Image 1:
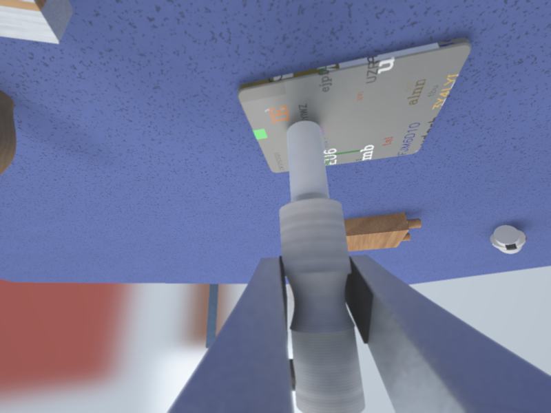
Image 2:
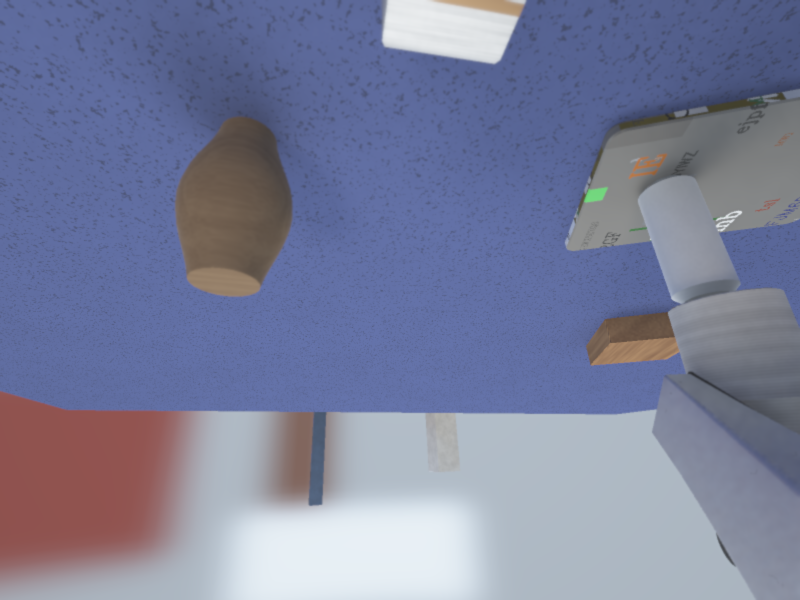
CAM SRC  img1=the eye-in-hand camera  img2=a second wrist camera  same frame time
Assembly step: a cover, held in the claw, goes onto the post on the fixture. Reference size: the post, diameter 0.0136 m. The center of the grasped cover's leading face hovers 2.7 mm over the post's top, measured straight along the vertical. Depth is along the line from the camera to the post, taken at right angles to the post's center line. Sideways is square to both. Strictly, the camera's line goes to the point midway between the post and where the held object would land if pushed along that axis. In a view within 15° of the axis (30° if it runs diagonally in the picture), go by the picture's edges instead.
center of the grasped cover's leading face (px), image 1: [309, 208]
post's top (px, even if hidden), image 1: [310, 205]
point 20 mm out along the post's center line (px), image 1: [315, 262]
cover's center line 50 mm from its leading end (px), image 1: [327, 382]
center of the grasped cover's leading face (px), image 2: [721, 302]
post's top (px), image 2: [707, 298]
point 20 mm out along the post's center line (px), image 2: [739, 381]
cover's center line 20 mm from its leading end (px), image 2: [752, 391]
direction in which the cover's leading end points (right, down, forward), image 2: [-0.05, -0.94, 0.33]
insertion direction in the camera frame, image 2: [-0.03, -0.92, 0.39]
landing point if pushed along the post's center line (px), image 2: [717, 292]
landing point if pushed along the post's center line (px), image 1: [309, 201]
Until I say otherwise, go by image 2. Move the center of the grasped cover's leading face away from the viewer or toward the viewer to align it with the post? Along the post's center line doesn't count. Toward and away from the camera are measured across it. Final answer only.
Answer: away
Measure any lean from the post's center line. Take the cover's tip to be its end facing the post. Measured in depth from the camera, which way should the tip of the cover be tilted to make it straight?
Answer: Away from the camera
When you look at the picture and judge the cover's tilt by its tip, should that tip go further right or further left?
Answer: The tip should go further left.
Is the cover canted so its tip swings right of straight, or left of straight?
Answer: Right
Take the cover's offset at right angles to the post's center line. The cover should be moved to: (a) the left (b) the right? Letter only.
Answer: a
